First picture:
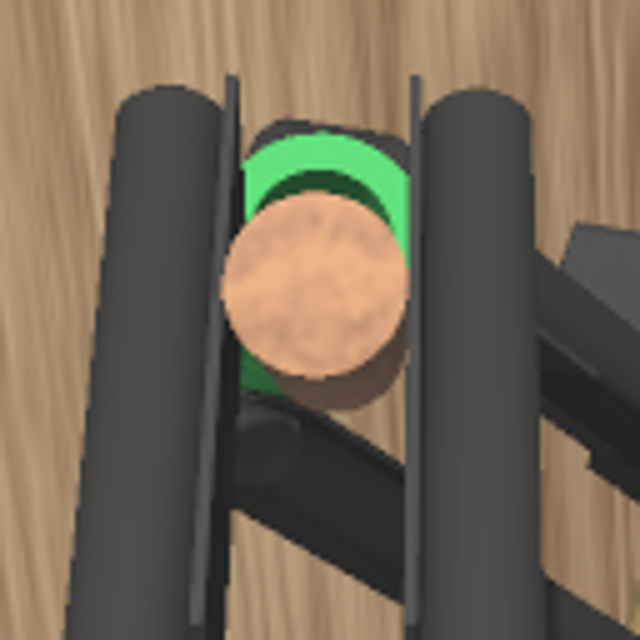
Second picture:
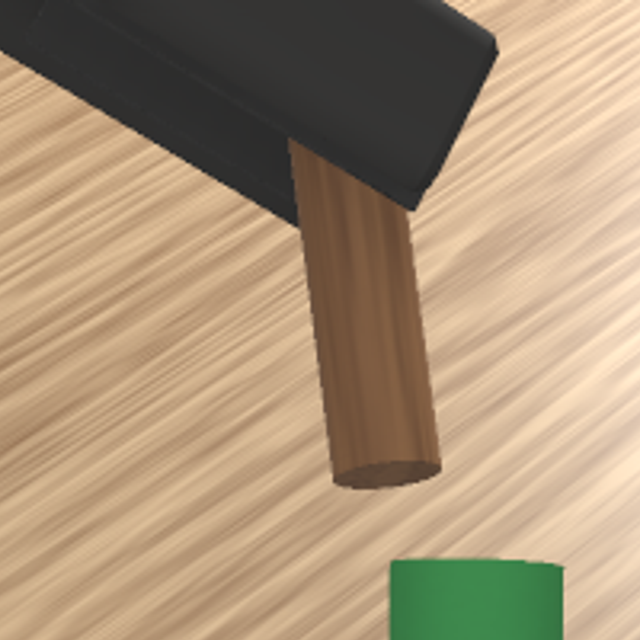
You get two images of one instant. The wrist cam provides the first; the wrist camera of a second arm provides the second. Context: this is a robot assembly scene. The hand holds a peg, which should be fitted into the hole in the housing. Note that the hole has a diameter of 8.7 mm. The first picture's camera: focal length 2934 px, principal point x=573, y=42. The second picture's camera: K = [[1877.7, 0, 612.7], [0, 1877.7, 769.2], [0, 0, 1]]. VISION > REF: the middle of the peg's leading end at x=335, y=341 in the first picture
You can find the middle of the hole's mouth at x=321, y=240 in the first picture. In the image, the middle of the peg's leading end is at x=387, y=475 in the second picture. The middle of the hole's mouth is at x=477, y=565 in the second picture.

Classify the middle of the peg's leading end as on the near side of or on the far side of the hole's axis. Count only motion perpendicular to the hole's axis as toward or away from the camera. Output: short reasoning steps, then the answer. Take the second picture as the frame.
The second picture: tip at x=387, y=475, hole at x=477, y=565
The first picture: tip at x=335, y=341, hole at x=321, y=240
Let g be the gap along the axis, d the offset away from the second picture's camera, and s the offset to the right in the second picture
s ≈ -6.7 mm
In the second picture it looks 6.4 mm out along the axis: 1.0 g - 0.07 d = 6.4
In the first picture it looks 3.7 mm across the axis (right is positive): -0.97 d - 0.24 s = 3.7
Solving: g = 6.2 mm, d = -2.2 mm
Answer: near side

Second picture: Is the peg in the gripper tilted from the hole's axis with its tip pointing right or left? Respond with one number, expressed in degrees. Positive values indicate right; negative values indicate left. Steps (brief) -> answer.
Tip at x=387, y=475
20 mm back along its center line: x=352, y=210
If it were straight, that would be at x=392, y=199
The difference has a component of 40.6 px left
At about 13.75 px/mm, that's 40.6 / 13.75 = 3.0 mm
Its rear end leans asin(3.0 / 20) = 9° that way, so its tip points right
Answer: 9

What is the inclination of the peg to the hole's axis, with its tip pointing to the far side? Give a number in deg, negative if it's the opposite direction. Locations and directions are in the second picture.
-7

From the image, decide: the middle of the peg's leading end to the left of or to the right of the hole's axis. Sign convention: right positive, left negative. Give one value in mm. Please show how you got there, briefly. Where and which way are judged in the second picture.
Tip at x=387, y=475, hole at x=477, y=565
Gap along the axis ≈ 6.2 mm
Pushed straight in, it lands at x=386, y=560
Its miss has a component of 90.8 px left
Scale that way ≈ 13.57 px/mm
Offset = 90.8 / 13.57 = 6.7 mm
Answer: -6.7
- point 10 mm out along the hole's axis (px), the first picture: x=344, y=204
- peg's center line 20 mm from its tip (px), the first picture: x=326, y=314
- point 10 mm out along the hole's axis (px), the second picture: x=479, y=430
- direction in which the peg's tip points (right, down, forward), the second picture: [0.14, 0.99, -0.07]
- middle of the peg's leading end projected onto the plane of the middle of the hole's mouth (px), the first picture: x=321, y=359

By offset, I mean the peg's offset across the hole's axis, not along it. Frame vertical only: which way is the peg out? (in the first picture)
Toward the bottom

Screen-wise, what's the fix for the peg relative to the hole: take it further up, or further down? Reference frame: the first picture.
Take it further up on the screen.
